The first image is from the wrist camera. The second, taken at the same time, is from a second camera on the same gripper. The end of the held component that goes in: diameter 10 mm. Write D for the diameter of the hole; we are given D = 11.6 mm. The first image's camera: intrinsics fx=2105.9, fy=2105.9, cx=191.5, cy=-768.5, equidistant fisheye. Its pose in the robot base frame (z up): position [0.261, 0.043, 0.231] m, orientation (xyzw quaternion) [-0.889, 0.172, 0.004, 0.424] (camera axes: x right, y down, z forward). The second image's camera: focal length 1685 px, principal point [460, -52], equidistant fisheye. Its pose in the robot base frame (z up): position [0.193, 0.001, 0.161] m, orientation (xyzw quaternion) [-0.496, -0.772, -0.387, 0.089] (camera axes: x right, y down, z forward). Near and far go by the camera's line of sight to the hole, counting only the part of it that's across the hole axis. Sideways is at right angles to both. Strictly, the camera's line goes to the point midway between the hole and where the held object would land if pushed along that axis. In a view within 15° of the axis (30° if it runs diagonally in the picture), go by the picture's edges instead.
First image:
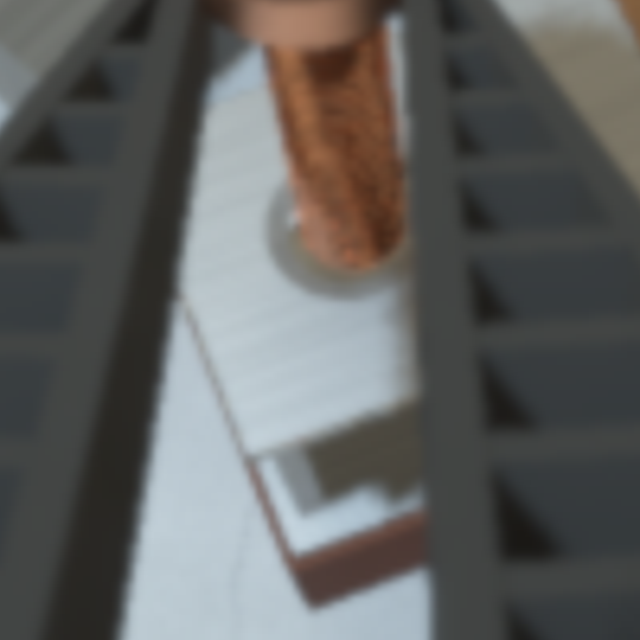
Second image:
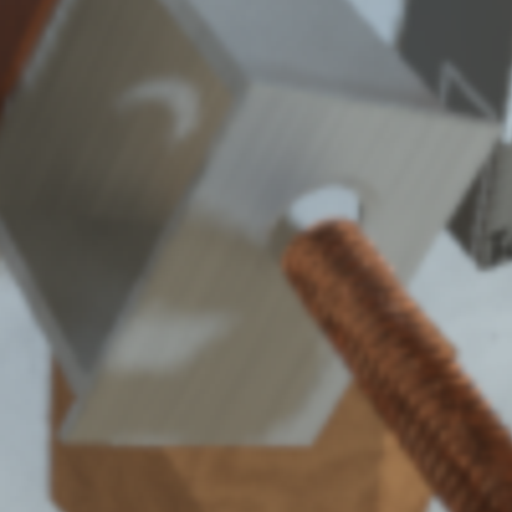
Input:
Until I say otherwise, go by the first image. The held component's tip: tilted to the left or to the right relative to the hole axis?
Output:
left
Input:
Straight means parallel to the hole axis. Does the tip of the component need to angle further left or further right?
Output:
Further right
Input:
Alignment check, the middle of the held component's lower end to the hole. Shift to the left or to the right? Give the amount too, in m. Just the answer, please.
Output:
0.0005 m left
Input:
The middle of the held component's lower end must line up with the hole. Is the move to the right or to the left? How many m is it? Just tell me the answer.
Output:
0.0005 m left
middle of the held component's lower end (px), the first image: [354, 225]
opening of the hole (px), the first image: [348, 224]
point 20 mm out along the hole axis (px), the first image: [326, 137]
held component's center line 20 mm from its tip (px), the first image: [340, 134]
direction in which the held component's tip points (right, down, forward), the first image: [0.12, 0.76, 0.63]
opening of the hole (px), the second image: [320, 234]
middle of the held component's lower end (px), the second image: [319, 249]
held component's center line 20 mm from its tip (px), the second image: [411, 378]
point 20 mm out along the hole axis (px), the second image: [413, 355]
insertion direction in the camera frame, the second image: [-0.52, -0.51, 0.68]
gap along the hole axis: 0.0024 m
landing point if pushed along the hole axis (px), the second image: [309, 235]
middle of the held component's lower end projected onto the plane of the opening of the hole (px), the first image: [356, 234]
